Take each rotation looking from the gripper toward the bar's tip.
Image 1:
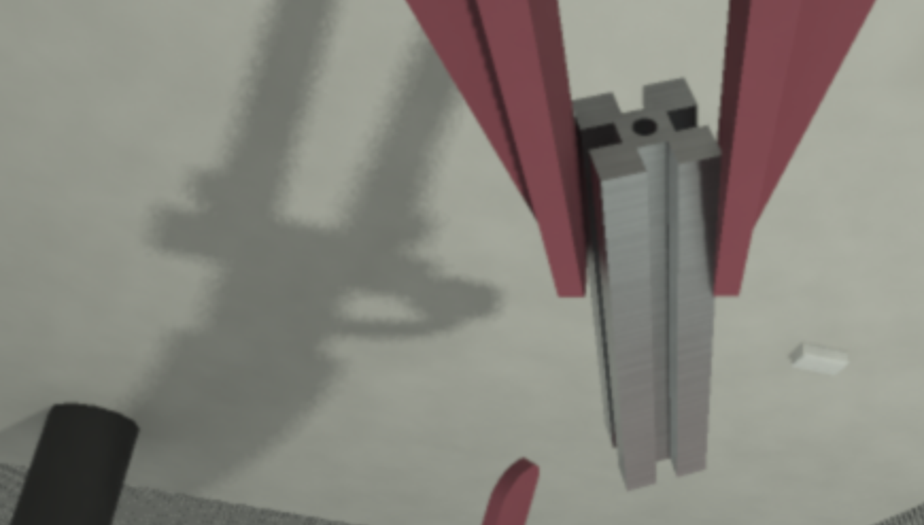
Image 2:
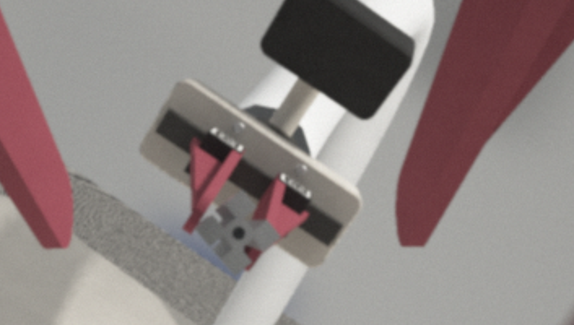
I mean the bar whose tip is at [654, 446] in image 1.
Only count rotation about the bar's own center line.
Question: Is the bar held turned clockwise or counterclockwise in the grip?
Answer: counterclockwise
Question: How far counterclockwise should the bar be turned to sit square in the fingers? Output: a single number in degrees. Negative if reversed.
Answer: -17
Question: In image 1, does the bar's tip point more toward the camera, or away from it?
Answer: away
